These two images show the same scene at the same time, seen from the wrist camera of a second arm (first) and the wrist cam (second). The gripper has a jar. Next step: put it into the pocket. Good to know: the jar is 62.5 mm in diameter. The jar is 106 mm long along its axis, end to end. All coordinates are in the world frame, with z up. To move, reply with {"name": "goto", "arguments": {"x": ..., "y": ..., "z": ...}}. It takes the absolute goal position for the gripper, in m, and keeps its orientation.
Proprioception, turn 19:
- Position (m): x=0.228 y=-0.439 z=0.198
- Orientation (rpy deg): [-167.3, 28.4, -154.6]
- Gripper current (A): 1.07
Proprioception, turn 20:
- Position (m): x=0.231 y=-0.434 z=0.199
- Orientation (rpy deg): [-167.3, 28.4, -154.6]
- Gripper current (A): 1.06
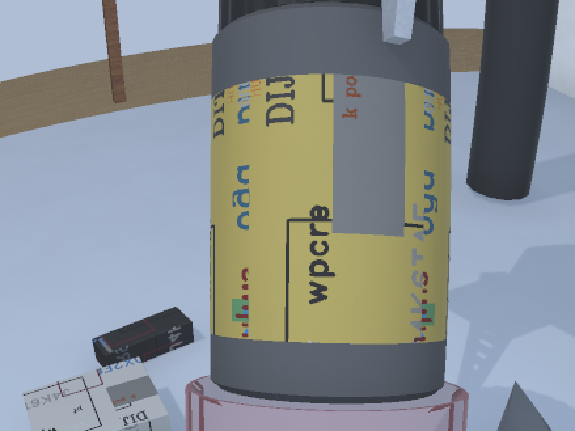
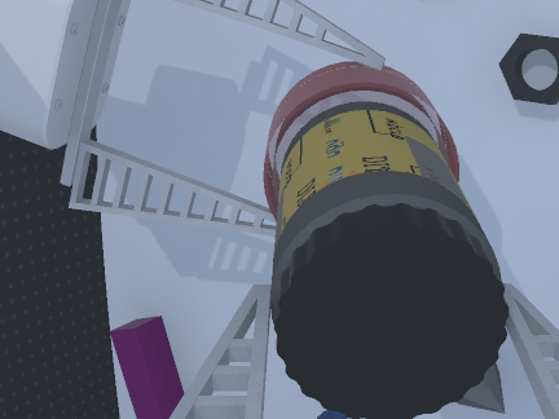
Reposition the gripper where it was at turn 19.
{"name": "goto", "arguments": {"x": 0.228, "y": -0.439, "z": 0.198}}

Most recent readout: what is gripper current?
1.06 A
